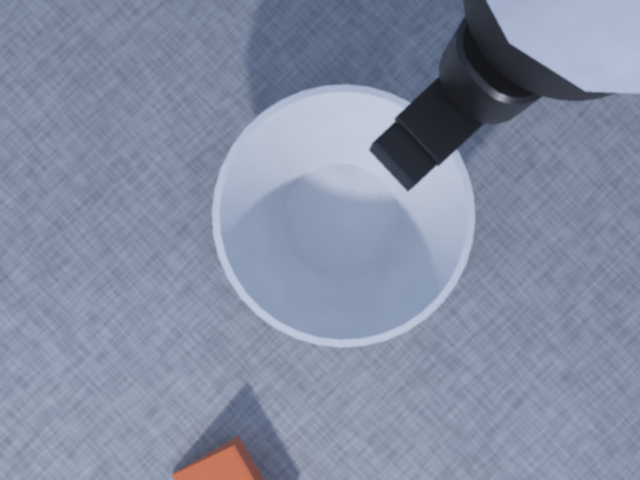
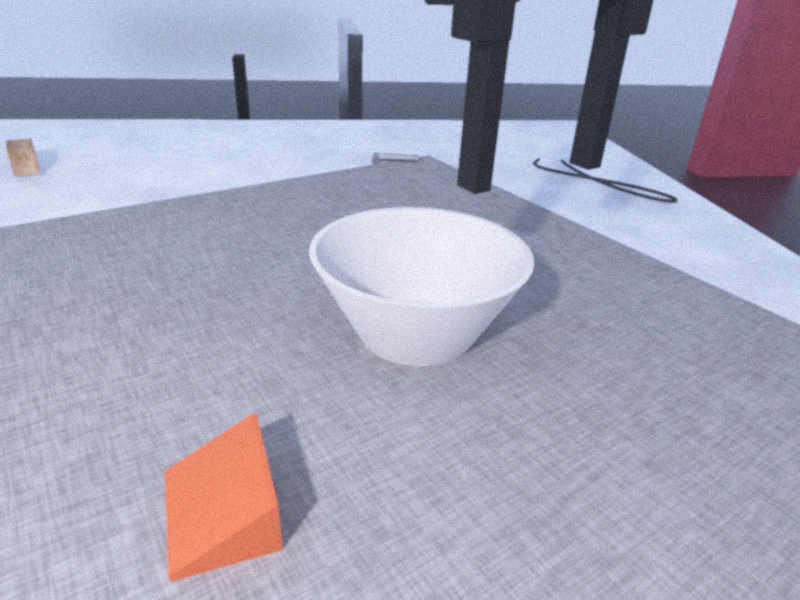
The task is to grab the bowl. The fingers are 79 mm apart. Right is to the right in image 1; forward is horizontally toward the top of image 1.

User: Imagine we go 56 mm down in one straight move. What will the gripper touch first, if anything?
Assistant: Nothing
